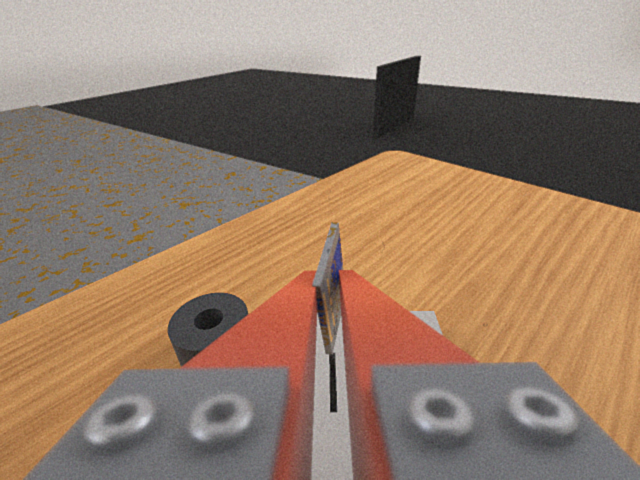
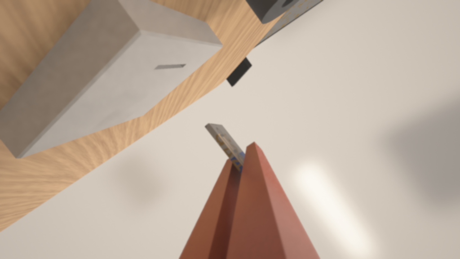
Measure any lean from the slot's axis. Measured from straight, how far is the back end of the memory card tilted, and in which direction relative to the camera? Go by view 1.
8°, toward the camera

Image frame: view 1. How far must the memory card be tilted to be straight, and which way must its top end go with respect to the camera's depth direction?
8 degrees, top end away from the camera

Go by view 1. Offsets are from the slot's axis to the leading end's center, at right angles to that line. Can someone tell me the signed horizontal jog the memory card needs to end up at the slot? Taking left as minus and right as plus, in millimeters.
-1 mm

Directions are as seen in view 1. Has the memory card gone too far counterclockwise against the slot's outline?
No

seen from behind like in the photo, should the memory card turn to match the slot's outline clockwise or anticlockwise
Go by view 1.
anticlockwise

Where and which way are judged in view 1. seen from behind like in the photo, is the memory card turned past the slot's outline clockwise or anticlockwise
clockwise

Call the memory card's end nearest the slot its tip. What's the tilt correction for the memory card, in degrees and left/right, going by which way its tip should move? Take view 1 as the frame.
5° left

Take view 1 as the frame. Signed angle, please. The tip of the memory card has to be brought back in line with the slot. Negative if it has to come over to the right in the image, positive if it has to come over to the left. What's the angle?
5°

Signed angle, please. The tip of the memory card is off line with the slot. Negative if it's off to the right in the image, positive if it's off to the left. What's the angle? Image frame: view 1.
-5°

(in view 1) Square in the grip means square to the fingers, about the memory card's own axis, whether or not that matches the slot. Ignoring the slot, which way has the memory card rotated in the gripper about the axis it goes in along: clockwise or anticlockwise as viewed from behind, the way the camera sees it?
clockwise

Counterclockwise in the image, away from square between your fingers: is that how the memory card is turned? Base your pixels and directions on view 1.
No

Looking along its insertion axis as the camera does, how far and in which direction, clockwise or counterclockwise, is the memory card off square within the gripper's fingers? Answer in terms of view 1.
It's 13° clockwise off square in the fingers.

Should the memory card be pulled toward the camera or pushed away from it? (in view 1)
pulled

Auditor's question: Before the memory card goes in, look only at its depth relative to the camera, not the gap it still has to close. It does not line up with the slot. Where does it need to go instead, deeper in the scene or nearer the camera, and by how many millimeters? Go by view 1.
Nearer the camera, 2 mm
